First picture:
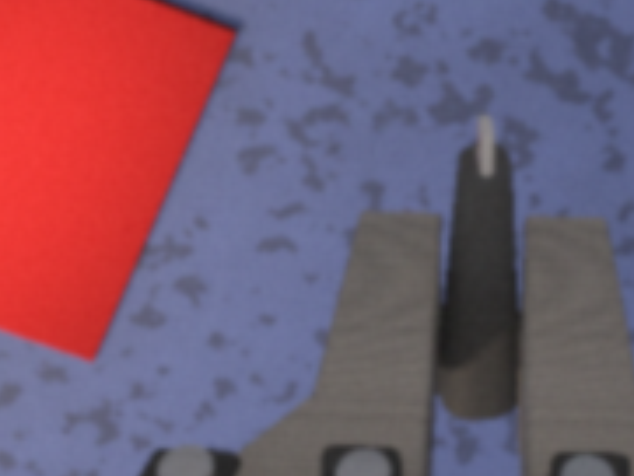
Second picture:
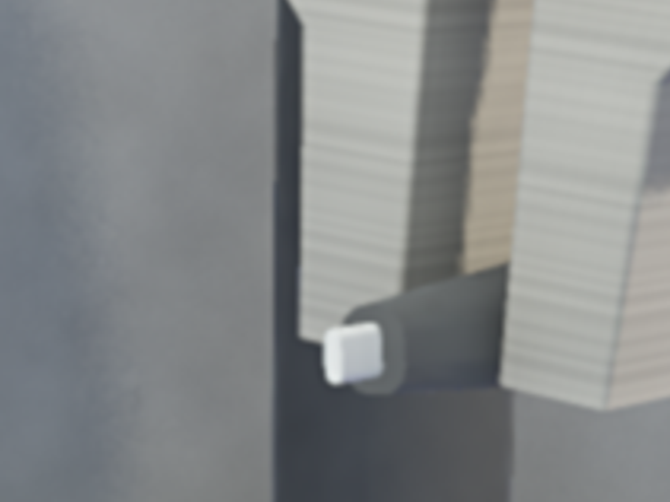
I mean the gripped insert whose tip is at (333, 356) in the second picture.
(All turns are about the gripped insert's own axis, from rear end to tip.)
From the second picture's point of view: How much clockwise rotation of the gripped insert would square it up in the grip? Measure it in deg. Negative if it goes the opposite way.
10
